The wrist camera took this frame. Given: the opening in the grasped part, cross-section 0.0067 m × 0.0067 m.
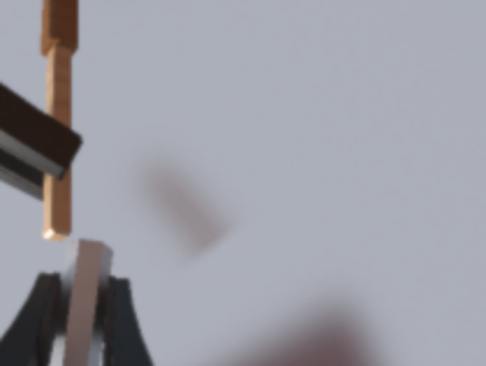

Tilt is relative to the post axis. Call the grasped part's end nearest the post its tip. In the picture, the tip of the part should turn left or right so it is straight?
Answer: left

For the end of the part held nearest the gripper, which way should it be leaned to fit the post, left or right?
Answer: right

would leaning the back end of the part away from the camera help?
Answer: no

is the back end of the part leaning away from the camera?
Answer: yes

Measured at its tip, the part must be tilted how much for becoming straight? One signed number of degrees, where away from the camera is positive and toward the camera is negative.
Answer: +5°

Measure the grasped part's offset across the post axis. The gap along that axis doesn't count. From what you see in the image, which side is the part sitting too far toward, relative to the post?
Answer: The right

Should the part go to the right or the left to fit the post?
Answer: It should go to the left.
